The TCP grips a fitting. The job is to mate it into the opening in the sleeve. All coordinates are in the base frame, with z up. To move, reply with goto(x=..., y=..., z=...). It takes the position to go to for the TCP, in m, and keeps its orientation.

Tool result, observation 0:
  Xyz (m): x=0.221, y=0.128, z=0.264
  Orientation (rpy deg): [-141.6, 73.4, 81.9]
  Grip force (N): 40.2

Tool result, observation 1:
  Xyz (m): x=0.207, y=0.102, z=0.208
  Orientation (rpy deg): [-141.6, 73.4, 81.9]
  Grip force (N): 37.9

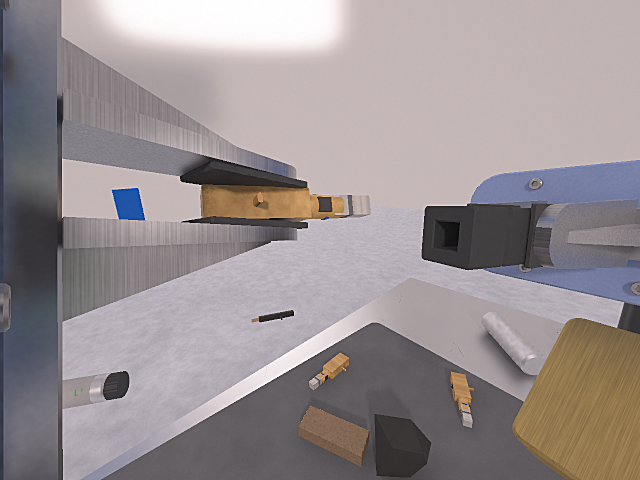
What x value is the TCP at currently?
0.207

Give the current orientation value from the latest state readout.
[-141.6, 73.4, 81.9]

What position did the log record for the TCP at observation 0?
x=0.221, y=0.128, z=0.264
